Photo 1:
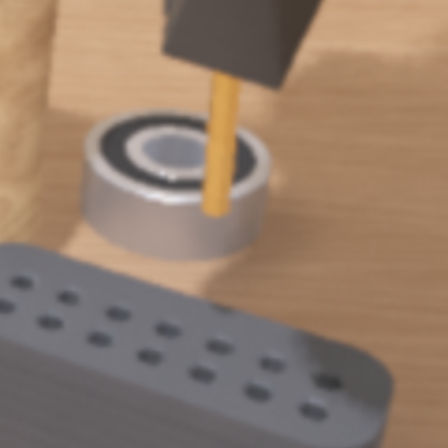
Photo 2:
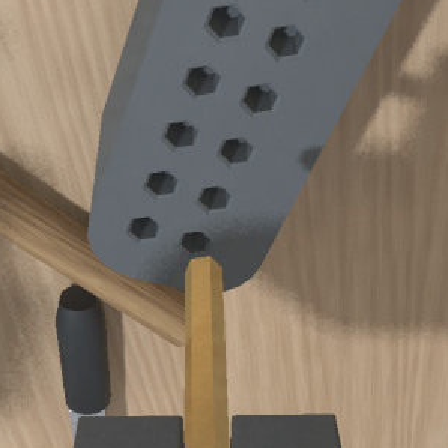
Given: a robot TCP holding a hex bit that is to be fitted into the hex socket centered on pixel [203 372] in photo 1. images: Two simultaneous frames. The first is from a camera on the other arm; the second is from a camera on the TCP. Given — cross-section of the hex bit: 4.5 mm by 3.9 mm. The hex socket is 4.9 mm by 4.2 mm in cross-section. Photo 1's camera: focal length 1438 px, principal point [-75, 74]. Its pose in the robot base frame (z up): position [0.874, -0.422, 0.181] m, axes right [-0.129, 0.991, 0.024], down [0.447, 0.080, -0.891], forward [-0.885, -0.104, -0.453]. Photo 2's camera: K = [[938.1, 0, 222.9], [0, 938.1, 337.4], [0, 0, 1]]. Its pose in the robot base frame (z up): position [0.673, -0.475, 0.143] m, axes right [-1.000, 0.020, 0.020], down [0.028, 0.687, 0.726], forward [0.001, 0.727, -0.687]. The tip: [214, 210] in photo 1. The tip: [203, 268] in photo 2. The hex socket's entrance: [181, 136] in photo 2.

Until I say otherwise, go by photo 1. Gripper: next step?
Tilt the hex bit's rear end 2° right, pivoting on its tip. Move the hex bit 1.7 mm right and 2.8 mm towards the camera. Then slide it straight in.
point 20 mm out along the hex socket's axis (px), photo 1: [217, 272]
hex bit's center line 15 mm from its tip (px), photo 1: [222, 127]
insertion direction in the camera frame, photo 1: [-0.02, 0.89, 0.45]
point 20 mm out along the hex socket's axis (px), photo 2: [180, 226]
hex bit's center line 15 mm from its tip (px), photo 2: [205, 357]
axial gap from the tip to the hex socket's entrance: 29.6 mm
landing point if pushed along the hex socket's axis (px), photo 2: [202, 127]
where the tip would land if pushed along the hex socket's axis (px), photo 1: [194, 360]
